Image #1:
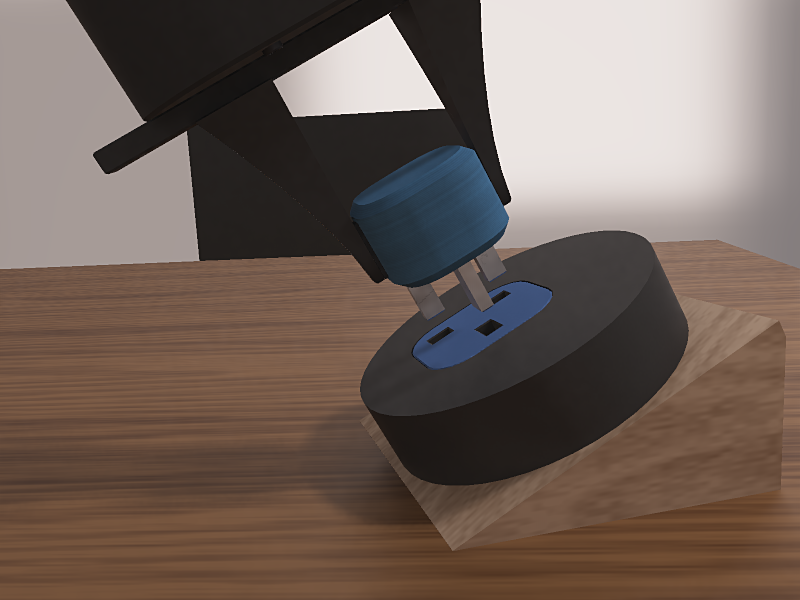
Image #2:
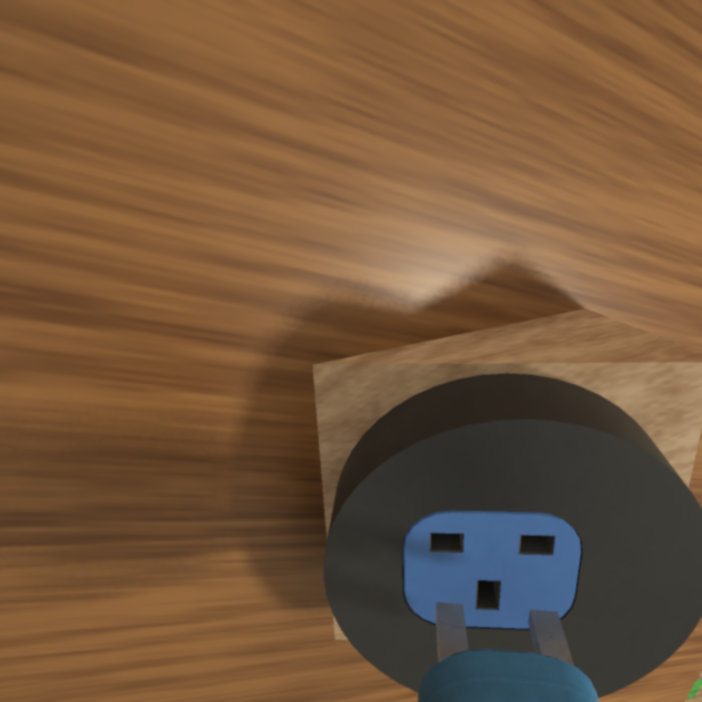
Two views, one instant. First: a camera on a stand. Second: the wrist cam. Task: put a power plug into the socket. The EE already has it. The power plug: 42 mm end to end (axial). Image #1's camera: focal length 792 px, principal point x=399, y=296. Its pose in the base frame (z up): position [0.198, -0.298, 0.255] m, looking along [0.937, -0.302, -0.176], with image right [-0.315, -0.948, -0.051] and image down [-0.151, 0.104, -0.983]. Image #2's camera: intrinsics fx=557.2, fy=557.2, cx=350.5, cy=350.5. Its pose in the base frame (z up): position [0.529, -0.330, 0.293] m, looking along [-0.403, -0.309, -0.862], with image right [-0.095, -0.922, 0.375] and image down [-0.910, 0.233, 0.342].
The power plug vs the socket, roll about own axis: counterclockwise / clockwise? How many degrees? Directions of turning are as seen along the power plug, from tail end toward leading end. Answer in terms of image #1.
Clockwise, 3°

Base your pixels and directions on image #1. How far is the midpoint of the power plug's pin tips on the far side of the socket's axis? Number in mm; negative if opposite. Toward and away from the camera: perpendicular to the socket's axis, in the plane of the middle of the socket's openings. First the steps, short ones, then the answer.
Image #1: leading end at x=475, y=301, socket at x=479, y=322
Image #2: leading end at x=491, y=639, socket at x=489, y=573
Let g be the gap along the axis, d the offset away from image #1's camera, and s the offset to the right in image #1
s ≈ 2.1 mm
In image #1 it looks 5.9 mm out along the axis: 0.94 g + 0.35 d = 5.9
In image #2 it looks 15.0 mm out along the axis: 0.71 g - 0.65 d + 0.29 s = 15.0
Solving: g = 10.3 mm, d = -10.9 mm
Answer: -10.9

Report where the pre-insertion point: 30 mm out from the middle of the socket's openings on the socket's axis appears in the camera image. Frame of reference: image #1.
x=433, y=239

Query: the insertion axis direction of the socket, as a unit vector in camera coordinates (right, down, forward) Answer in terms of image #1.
[0.49, 0.83, 0.27]

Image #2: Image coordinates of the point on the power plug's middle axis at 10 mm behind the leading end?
x=497, y=677

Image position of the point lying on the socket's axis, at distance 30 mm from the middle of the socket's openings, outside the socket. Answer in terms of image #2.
x=509, y=683

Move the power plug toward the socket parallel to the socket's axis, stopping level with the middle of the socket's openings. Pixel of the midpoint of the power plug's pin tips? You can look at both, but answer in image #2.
x=485, y=605

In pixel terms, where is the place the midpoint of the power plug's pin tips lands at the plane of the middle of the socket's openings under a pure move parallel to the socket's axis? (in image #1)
x=491, y=330
